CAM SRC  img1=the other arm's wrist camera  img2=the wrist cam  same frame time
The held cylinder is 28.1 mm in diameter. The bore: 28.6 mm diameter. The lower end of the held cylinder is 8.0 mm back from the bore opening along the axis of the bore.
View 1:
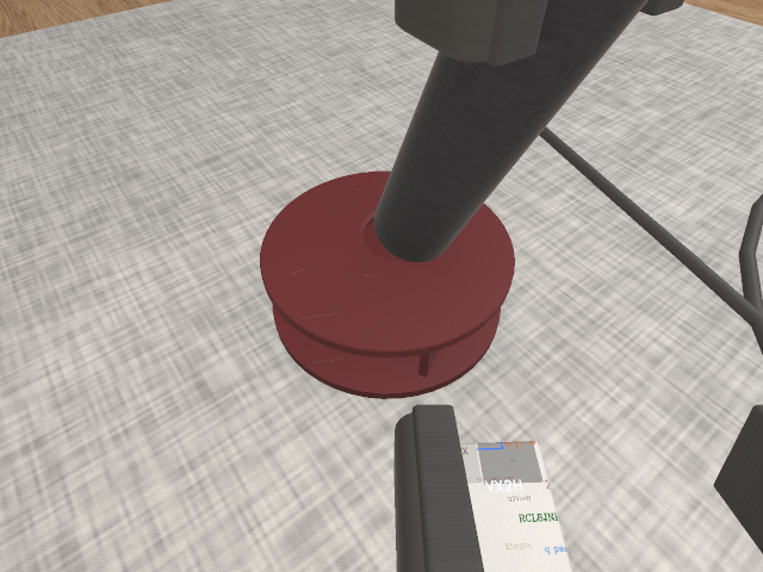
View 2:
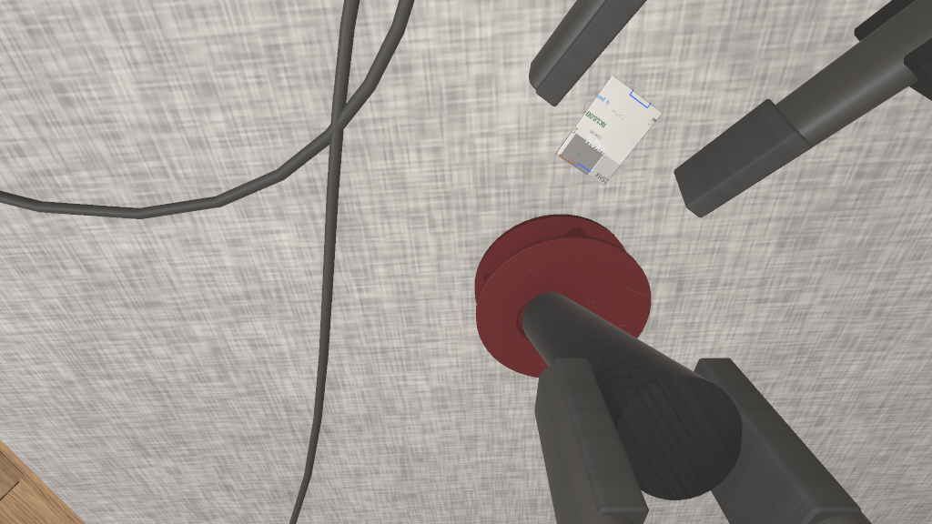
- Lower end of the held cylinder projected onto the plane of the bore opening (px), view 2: (547, 310)

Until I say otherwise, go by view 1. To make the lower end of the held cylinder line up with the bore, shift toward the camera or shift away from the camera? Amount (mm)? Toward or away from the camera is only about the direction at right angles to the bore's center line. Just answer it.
Away, 5.1 mm
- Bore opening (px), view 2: (545, 320)
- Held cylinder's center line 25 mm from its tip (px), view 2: (565, 334)

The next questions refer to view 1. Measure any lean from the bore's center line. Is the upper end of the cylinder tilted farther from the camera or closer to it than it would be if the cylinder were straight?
closer
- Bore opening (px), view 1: (402, 231)
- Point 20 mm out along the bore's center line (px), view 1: (404, 187)
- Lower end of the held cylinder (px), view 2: (550, 320)

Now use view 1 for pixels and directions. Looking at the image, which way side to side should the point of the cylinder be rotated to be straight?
Right
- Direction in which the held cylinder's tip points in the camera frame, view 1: [-0.20, 0.33, 0.92]
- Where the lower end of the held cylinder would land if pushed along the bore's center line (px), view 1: (412, 241)
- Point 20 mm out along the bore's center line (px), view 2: (553, 346)
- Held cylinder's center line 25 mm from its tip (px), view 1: (435, 187)
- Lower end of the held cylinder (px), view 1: (413, 224)

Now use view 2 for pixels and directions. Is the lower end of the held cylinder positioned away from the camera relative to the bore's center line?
No
